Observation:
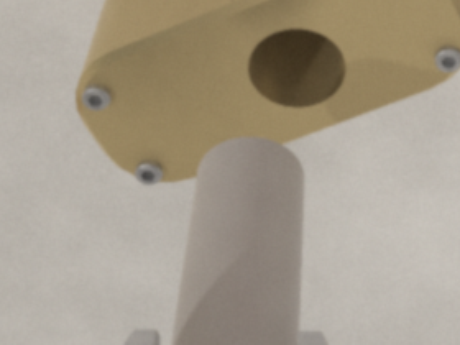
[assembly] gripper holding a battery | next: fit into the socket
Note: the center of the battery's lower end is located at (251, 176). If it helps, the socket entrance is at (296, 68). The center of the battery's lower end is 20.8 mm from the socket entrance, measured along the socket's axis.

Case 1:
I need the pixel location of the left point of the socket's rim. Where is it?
(248, 65)
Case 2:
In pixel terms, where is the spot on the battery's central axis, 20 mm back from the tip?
(238, 309)
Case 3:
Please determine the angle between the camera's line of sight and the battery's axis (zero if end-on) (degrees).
45.0 deg
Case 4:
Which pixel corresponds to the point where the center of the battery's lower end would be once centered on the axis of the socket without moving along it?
(291, 174)
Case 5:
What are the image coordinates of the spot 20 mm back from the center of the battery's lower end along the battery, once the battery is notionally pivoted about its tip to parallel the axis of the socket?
(238, 309)
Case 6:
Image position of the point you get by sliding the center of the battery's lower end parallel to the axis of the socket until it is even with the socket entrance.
(261, 70)
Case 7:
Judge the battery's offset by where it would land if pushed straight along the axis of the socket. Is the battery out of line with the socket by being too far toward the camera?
No
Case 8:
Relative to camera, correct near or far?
Near
